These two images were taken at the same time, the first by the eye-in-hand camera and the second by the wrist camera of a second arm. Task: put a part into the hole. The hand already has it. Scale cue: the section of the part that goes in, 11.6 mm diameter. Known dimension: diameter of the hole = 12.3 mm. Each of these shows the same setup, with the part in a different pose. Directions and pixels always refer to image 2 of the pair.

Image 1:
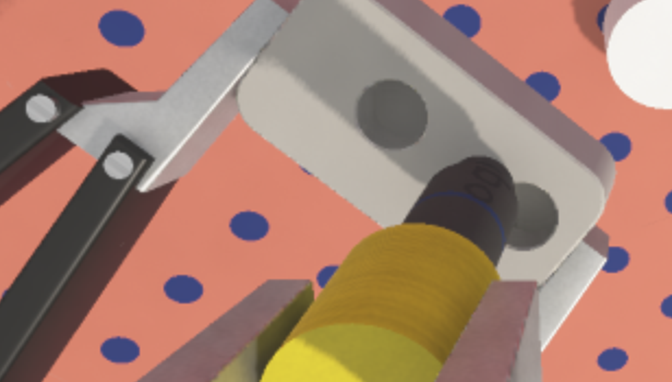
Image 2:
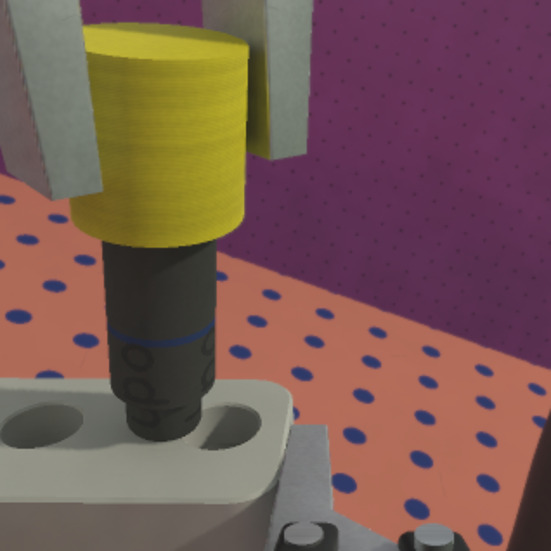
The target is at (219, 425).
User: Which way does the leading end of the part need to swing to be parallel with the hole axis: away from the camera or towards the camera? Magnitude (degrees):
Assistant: Towards, 5 deg
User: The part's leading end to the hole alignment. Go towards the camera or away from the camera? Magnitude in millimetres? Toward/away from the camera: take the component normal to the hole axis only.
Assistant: Towards, 2.7 mm
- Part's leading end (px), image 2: (164, 418)
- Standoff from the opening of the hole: 0.8 mm

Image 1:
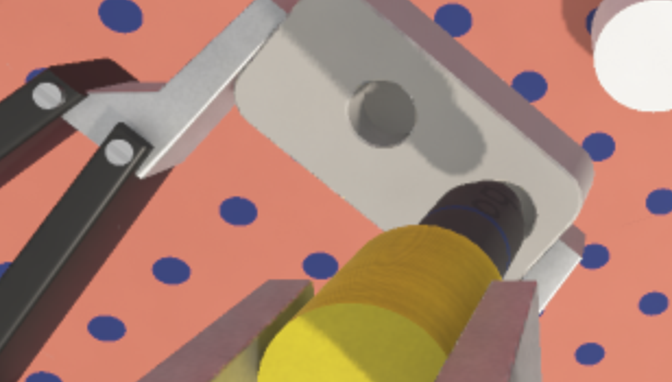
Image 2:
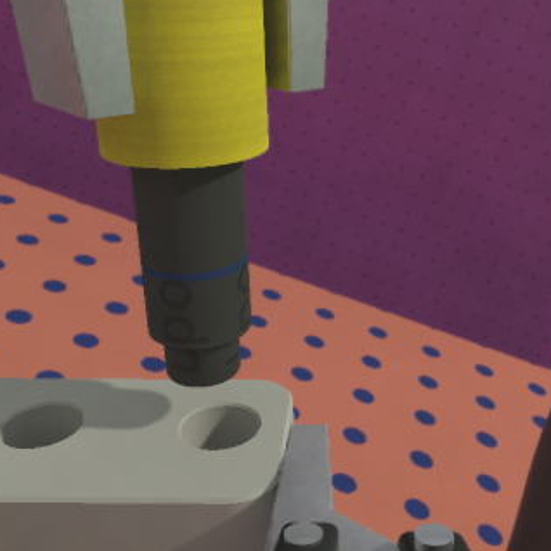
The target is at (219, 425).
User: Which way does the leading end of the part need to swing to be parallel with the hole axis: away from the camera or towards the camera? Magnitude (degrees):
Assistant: 0 deg
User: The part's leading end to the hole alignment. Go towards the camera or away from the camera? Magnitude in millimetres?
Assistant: Towards, 3.5 mm
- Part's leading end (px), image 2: (204, 369)
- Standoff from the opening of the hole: 8.4 mm

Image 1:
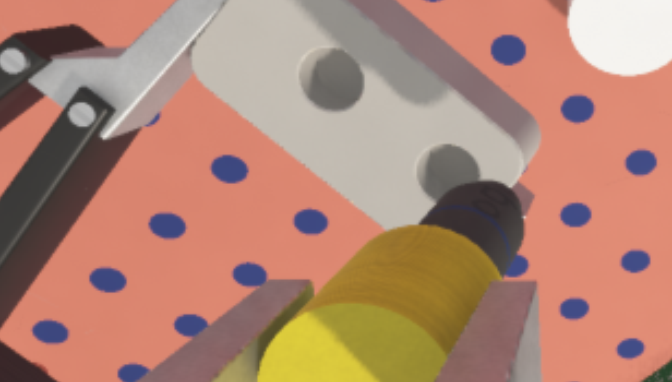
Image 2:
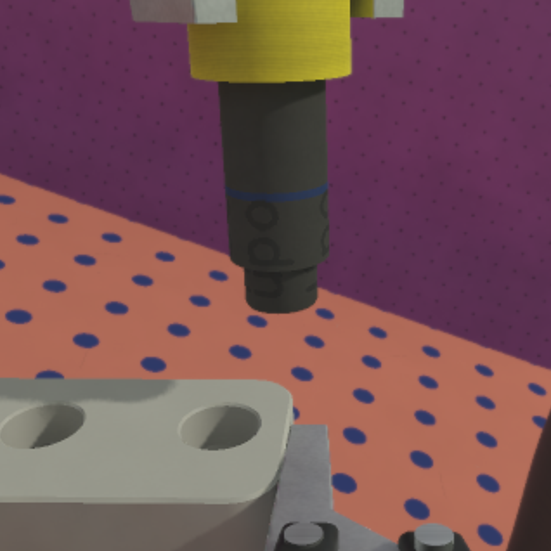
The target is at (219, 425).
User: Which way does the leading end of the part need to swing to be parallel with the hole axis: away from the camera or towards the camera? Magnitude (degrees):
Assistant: Away, 3 deg
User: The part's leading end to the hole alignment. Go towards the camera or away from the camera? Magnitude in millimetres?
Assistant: Towards, 7.4 mm
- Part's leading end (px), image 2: (282, 300)
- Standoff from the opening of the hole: 17.7 mm

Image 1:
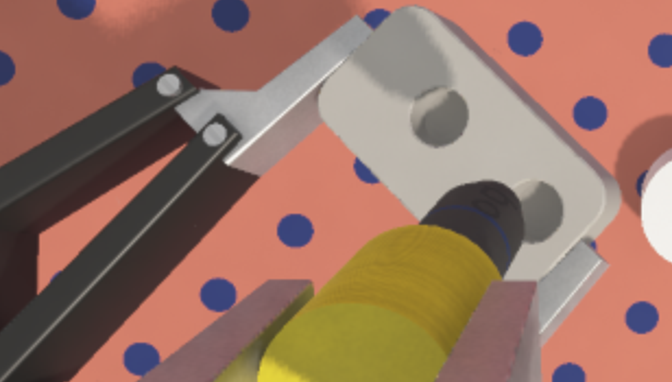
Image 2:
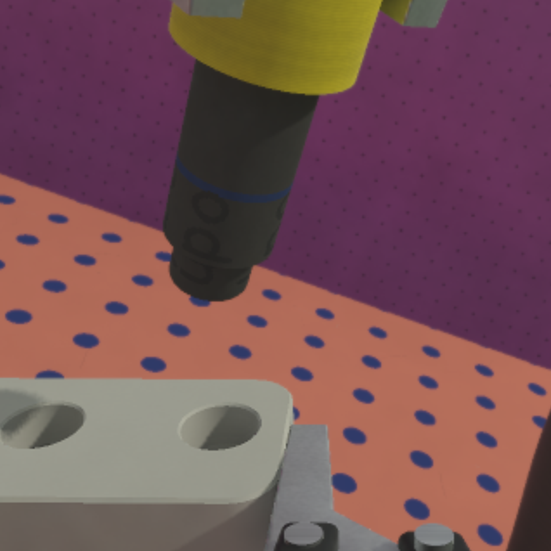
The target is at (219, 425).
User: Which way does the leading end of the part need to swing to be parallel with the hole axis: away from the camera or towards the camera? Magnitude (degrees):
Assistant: Towards, 16 deg
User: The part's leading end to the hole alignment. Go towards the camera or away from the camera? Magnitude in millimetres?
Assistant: Towards, 0.2 mm
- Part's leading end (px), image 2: (208, 277)
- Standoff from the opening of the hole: 25.6 mm

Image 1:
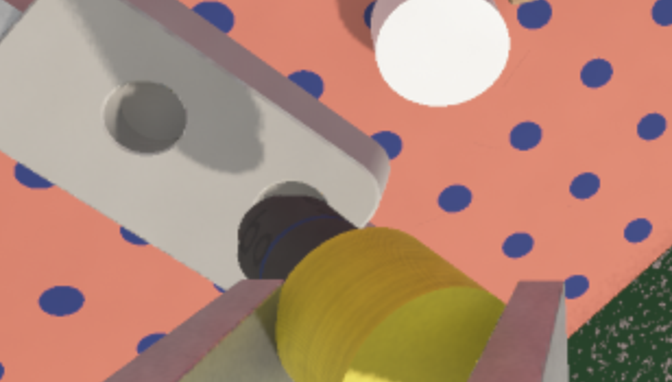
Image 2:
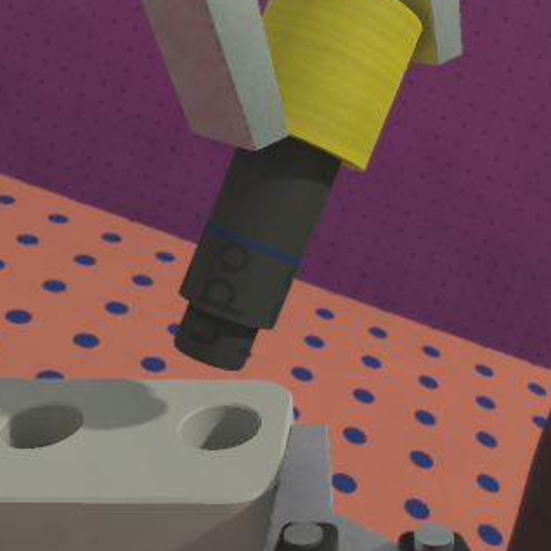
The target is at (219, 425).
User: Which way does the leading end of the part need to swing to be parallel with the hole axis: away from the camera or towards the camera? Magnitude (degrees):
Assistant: Away, 14 deg
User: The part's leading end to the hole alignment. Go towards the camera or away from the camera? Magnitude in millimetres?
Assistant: Towards, 2.0 mm
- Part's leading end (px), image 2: (207, 356)
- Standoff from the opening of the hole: 11.5 mm

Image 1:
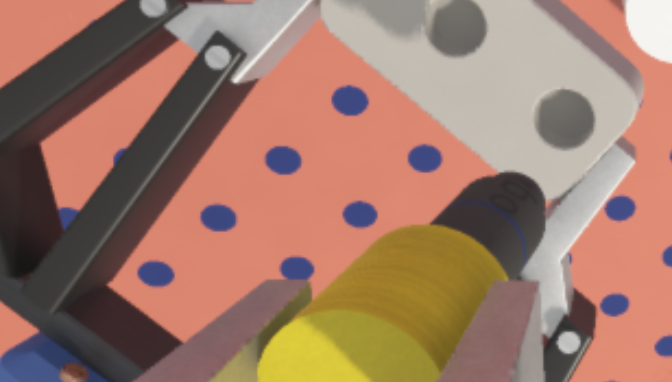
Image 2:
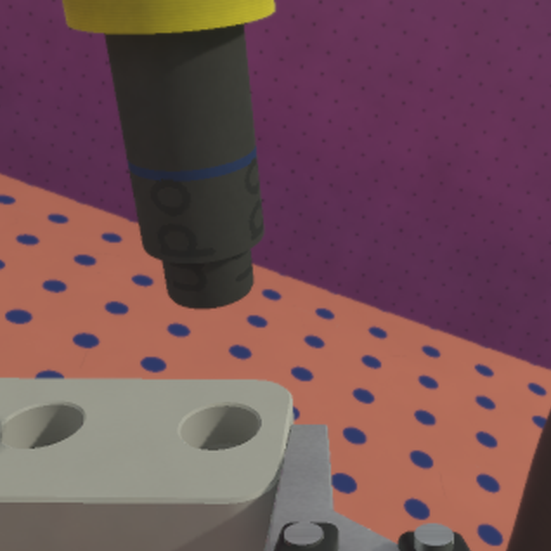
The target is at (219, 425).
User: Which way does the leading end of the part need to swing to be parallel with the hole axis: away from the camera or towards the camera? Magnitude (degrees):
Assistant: Towards, 5 deg
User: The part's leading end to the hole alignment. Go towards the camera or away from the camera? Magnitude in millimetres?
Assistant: Away, 8.4 mm
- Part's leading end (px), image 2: (211, 288)
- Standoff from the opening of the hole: 27.4 mm
